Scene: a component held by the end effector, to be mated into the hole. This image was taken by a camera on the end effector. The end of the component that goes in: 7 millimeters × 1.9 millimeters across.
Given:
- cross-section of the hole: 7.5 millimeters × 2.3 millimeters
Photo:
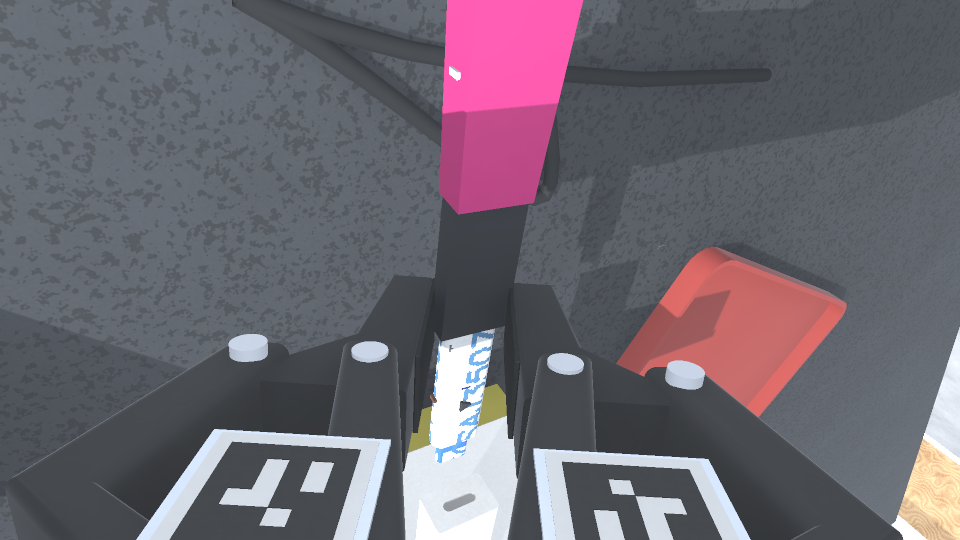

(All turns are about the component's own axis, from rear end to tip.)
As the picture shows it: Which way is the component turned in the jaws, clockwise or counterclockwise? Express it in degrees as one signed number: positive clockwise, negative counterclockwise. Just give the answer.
-29

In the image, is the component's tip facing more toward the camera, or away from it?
Away

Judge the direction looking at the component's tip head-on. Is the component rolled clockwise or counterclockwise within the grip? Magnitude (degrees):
Clockwise, 29°
